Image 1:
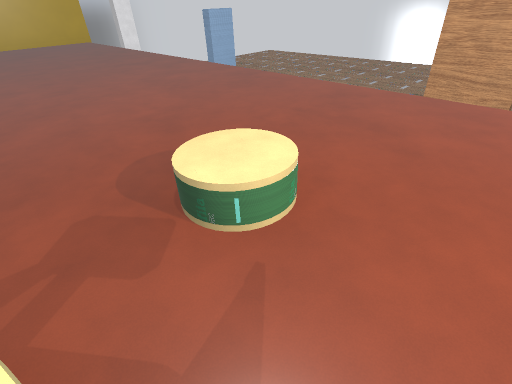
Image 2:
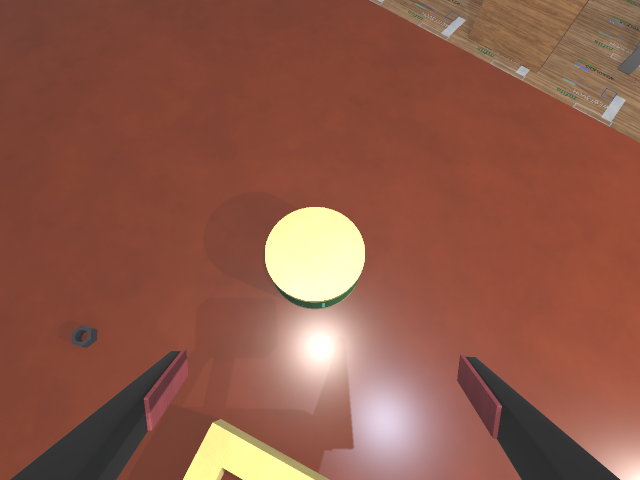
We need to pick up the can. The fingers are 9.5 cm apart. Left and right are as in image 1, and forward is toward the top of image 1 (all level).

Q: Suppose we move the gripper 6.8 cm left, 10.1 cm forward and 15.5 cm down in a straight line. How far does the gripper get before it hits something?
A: About 17.2 cm
